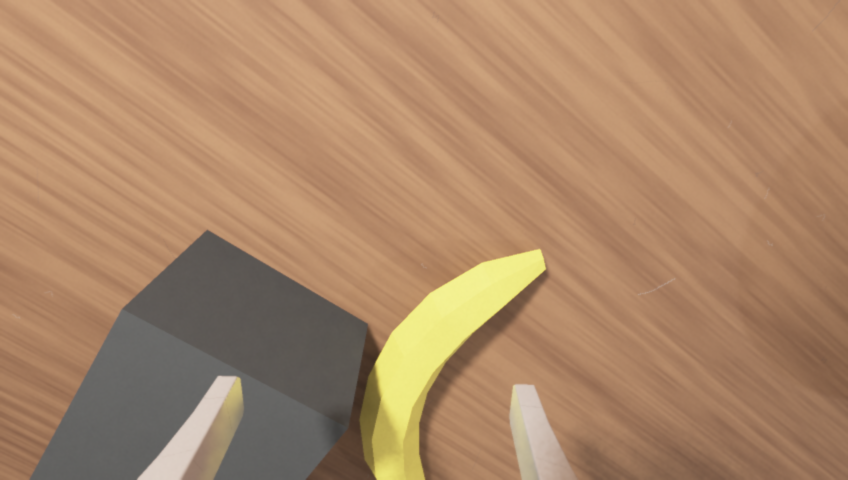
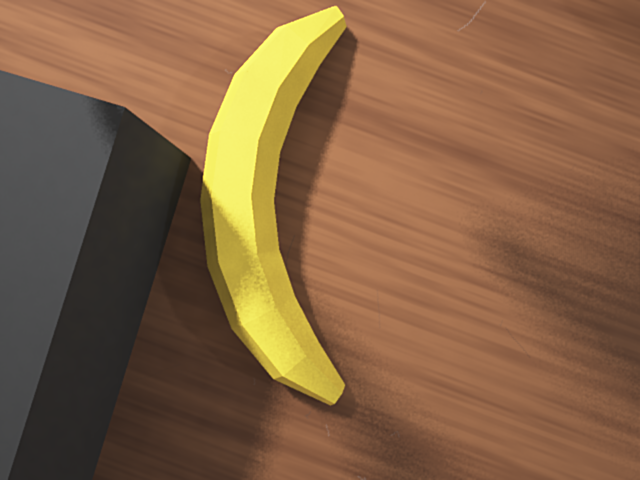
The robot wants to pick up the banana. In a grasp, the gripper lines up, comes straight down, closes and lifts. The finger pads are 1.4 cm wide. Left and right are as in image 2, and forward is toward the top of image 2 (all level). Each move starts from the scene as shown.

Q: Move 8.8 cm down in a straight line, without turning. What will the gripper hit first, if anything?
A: Nothing

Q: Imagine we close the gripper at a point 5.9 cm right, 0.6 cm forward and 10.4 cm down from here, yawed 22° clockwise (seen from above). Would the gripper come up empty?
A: Yes.
